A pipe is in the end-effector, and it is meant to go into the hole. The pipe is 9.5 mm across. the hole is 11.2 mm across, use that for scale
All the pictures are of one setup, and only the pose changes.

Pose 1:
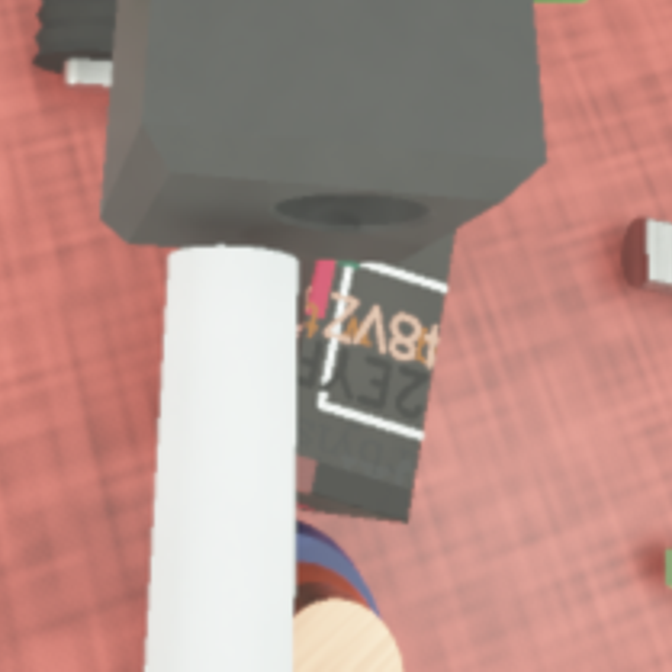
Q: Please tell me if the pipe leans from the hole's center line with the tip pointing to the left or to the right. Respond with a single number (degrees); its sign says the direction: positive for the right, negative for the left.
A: 0
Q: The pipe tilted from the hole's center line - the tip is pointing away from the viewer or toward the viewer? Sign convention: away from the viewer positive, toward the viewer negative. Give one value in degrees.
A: 0
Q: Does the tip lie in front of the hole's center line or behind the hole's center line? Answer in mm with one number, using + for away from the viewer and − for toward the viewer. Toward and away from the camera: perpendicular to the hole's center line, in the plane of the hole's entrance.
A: 3.8
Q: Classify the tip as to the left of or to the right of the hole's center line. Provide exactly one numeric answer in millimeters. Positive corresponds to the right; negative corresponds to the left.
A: -8.7

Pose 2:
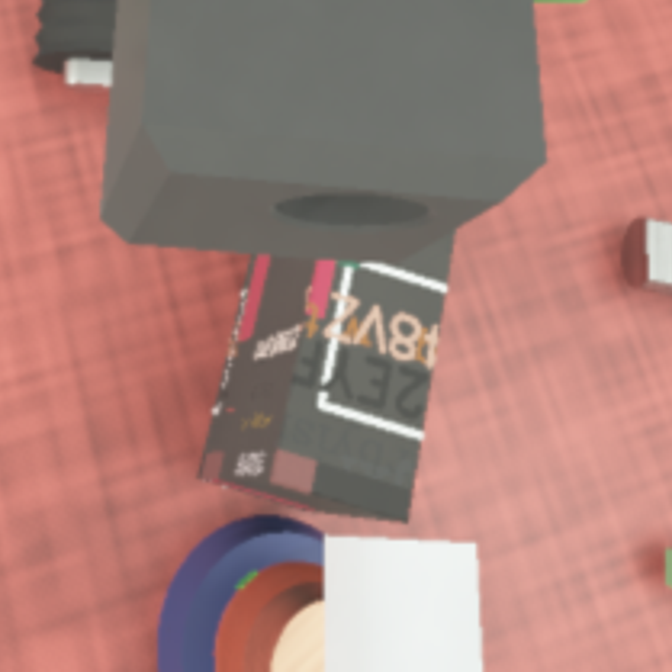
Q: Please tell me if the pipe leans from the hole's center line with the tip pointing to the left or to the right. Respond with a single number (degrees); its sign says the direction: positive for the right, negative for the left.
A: 0
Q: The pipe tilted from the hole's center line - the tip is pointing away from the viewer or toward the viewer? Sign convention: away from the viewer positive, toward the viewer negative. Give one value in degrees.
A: 0
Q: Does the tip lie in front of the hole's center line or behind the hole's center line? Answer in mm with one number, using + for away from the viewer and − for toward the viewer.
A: -0.7
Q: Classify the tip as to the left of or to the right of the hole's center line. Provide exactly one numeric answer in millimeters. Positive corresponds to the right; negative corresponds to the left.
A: 2.8

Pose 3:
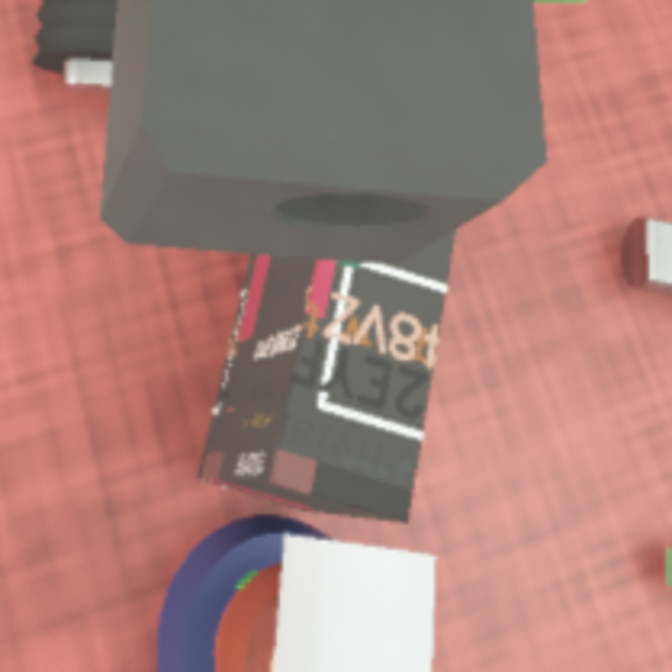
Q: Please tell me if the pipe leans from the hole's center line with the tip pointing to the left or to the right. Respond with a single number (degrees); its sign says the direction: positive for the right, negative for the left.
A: 4
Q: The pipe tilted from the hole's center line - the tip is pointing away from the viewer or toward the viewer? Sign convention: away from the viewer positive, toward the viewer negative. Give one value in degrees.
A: 1
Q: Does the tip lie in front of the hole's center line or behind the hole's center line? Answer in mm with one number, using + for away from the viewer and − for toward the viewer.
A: -0.4
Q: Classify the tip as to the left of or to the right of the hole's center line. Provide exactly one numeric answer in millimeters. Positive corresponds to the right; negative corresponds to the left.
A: 0.3

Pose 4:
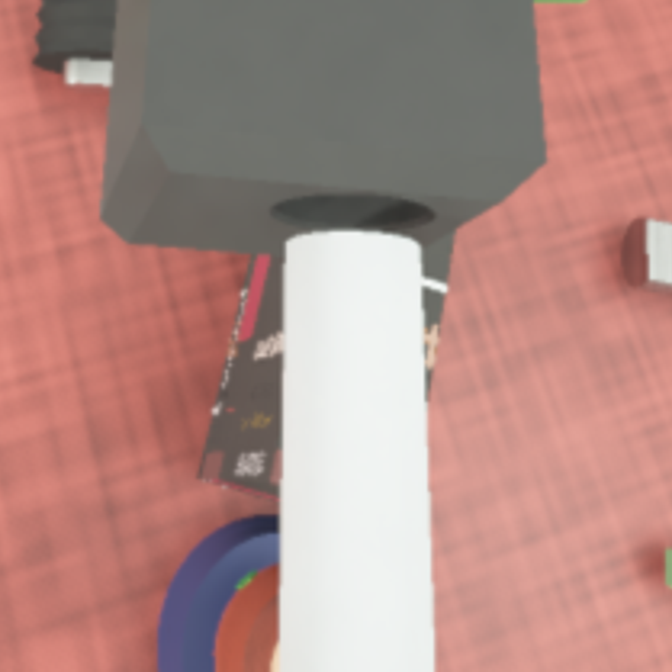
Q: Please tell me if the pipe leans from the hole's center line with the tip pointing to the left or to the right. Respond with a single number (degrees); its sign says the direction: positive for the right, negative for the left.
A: 0
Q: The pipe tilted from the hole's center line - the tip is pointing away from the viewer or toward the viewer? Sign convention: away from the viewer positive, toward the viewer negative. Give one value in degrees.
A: 0
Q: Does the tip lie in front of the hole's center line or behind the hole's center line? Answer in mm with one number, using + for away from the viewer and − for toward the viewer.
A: 0.0
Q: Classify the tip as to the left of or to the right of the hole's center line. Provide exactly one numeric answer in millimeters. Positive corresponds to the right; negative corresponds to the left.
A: 0.0

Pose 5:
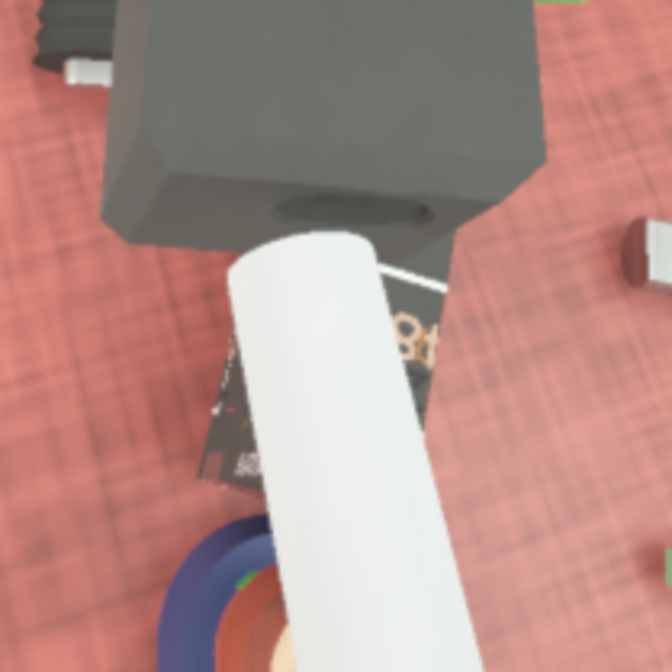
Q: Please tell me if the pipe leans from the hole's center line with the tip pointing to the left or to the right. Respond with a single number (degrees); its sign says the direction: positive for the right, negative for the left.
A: -13
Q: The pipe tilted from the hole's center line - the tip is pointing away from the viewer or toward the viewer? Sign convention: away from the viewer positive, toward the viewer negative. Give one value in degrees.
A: 11
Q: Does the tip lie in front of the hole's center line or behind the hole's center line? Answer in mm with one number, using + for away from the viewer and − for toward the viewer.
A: -8.6
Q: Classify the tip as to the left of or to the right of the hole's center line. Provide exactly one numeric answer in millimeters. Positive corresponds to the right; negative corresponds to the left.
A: -3.5
